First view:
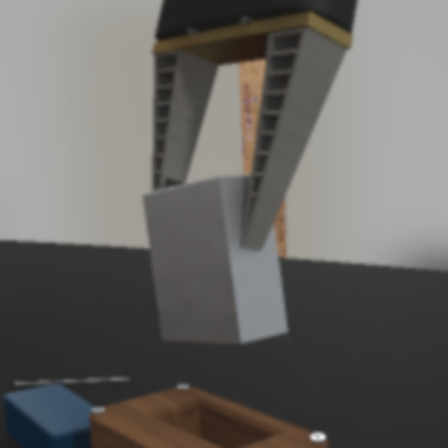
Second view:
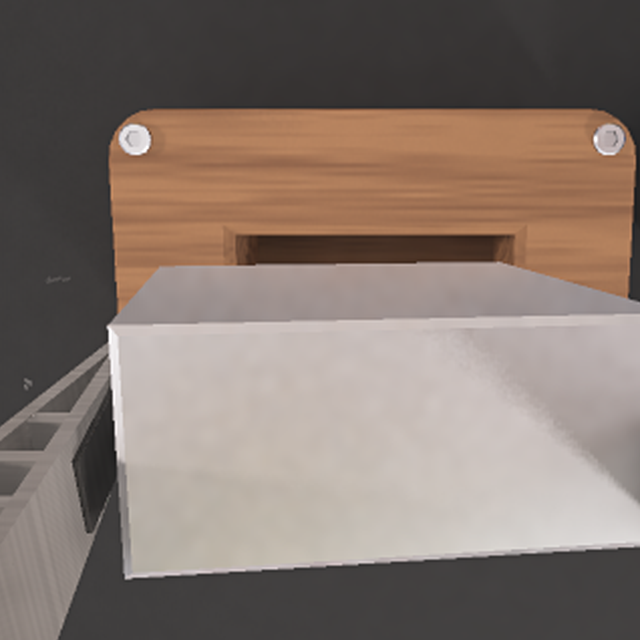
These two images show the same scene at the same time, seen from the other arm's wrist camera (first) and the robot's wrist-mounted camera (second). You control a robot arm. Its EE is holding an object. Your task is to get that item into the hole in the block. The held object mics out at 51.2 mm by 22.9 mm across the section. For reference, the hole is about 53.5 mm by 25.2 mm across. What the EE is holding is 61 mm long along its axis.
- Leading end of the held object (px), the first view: (222, 337)
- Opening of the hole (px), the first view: (214, 422)
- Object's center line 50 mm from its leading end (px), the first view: (205, 211)
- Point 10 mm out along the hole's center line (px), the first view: (213, 399)
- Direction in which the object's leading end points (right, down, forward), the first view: [0.13, 0.98, 0.11]
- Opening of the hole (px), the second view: (375, 301)
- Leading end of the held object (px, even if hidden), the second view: (335, 338)
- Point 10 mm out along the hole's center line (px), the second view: (374, 307)
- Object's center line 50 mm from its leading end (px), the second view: (387, 416)
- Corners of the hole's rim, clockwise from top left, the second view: (233, 234), (516, 234), (512, 365), (238, 365)
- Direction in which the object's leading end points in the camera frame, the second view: [-0.16, -0.22, 0.96]
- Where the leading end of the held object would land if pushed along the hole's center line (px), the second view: (344, 309)
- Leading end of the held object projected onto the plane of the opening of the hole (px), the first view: (225, 425)

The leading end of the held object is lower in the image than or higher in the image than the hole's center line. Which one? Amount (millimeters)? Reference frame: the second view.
Lower, 1.5 mm

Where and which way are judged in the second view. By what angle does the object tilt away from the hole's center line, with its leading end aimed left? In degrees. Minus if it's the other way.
9

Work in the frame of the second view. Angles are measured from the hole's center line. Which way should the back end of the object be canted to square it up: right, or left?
It should be canted left.

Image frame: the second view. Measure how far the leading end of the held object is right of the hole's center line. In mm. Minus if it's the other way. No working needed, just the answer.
-5.9

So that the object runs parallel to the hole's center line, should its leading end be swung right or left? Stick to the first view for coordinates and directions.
Left

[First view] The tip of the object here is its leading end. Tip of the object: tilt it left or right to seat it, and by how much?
Left by 5°
